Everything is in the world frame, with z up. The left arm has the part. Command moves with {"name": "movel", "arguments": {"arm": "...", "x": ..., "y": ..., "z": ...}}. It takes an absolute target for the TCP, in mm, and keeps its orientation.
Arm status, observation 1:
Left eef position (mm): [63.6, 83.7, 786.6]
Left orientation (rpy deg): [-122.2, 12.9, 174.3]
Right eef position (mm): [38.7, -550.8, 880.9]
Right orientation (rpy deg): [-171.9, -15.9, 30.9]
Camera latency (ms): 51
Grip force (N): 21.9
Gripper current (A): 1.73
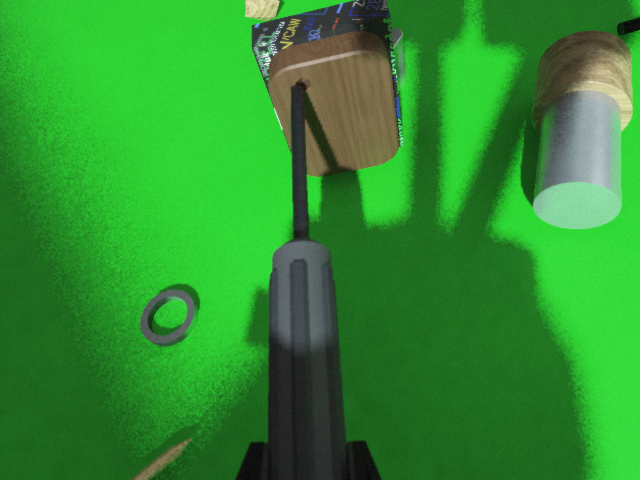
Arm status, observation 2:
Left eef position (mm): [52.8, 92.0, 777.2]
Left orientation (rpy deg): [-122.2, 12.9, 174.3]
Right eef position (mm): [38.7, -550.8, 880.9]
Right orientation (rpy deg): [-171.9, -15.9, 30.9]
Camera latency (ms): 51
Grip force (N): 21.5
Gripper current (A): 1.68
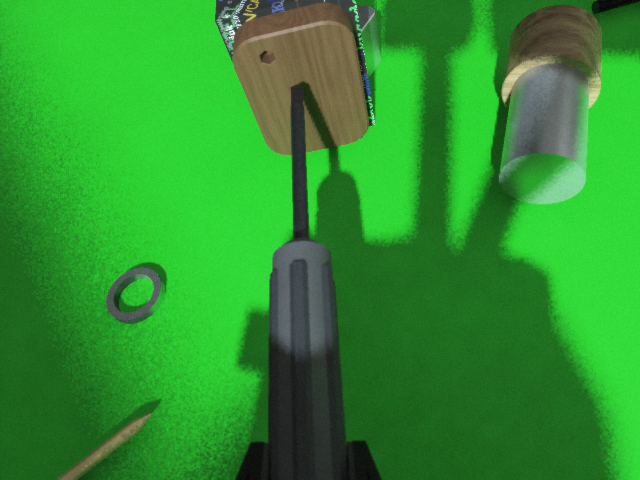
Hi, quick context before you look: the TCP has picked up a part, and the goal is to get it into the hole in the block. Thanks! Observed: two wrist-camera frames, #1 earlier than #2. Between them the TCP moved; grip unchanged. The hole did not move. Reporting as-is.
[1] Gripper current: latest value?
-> 1.68 A
